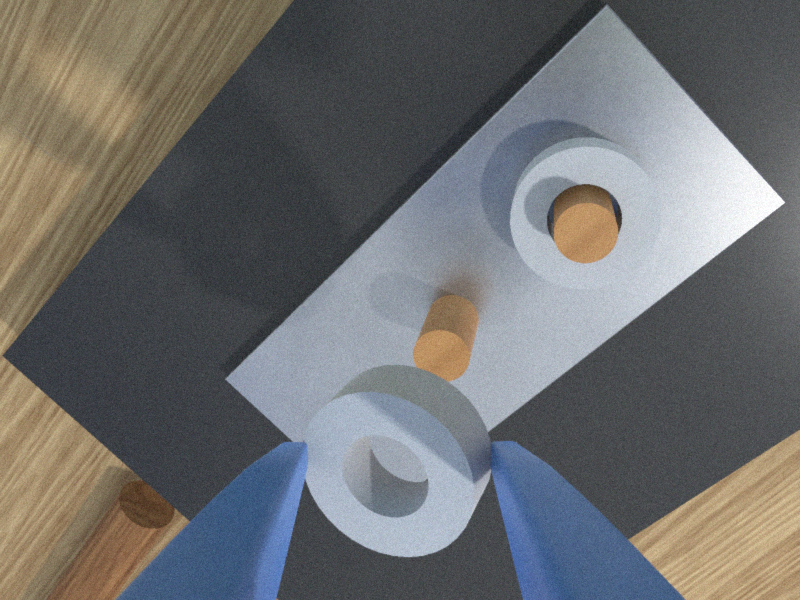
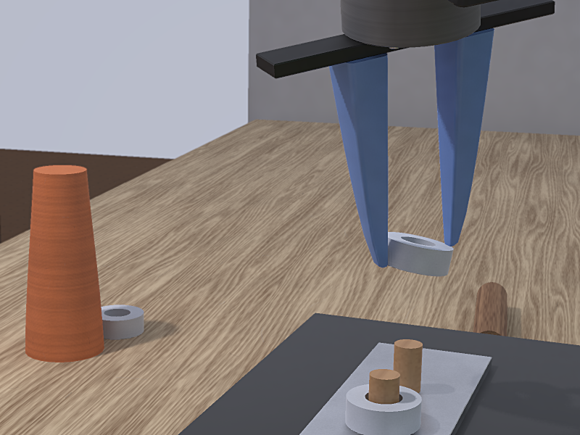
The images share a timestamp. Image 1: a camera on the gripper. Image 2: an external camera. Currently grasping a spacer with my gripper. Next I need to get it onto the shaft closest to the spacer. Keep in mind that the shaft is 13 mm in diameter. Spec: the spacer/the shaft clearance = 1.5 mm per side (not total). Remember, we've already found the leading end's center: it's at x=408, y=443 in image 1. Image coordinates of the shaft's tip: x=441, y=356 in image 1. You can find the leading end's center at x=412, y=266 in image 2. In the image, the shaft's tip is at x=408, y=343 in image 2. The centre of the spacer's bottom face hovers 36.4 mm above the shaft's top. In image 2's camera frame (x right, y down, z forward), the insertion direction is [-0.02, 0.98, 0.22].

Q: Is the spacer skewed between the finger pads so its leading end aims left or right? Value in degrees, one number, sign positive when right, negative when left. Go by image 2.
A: -21
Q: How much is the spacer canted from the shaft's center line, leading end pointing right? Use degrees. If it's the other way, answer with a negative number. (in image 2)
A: -10
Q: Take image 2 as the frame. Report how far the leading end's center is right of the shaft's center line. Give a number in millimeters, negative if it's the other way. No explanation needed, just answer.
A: +0.4
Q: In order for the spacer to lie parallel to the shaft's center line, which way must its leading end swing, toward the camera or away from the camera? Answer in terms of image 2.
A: away
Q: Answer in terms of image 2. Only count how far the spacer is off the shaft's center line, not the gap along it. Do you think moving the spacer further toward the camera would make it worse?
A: No
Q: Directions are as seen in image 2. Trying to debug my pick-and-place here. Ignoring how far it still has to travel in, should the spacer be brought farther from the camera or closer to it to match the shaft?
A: Closer
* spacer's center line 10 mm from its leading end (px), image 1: x=388, y=471
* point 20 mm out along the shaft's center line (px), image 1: x=428, y=397
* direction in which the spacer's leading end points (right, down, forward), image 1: [0.36, -0.32, 0.87]
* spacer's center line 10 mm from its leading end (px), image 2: x=417, y=245
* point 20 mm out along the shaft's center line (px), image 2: x=410, y=302
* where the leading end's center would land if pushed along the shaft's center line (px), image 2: x=409, y=342
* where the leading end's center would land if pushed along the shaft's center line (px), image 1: x=436, y=359
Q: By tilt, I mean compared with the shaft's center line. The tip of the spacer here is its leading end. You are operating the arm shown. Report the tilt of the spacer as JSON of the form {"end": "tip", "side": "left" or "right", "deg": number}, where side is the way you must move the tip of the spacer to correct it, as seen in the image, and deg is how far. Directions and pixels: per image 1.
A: {"end": "tip", "side": "left", "deg": 11}
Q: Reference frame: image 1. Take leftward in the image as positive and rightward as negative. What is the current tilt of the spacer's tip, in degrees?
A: -11°
